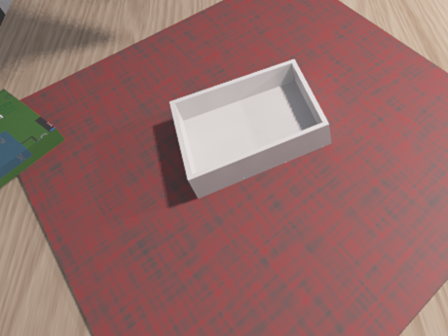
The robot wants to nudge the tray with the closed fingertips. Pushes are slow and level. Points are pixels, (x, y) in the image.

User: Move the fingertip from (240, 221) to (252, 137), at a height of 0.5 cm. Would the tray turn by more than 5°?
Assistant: No.
